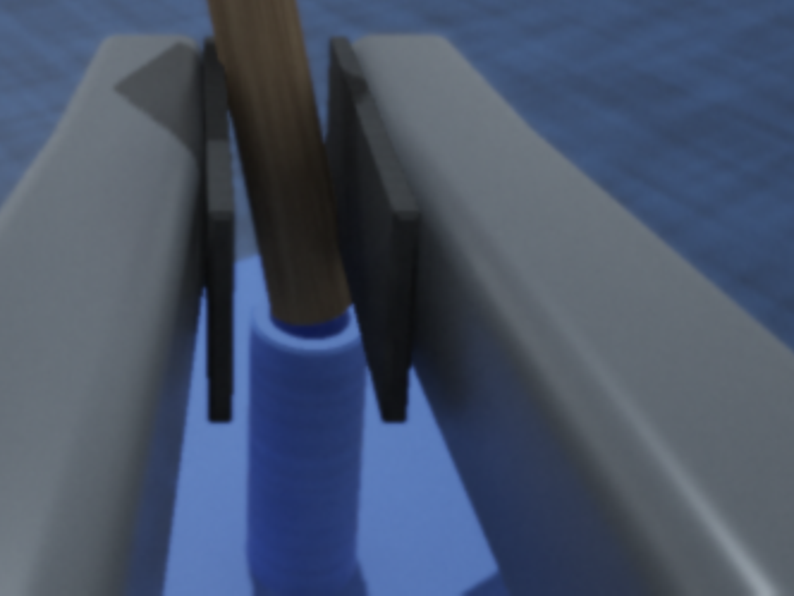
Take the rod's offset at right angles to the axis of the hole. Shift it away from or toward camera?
Away
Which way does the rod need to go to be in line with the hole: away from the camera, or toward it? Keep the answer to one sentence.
It needs to go away from the camera.
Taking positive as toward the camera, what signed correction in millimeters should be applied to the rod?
-13 mm
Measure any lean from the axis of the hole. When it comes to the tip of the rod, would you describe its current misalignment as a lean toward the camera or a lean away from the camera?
Toward
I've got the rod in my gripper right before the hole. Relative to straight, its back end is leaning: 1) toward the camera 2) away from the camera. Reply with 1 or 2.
2
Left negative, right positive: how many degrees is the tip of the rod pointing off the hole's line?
13.0°
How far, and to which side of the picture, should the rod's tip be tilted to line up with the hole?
13.0° to the left
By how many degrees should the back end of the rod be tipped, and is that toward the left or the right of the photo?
13.0°, toward the right.
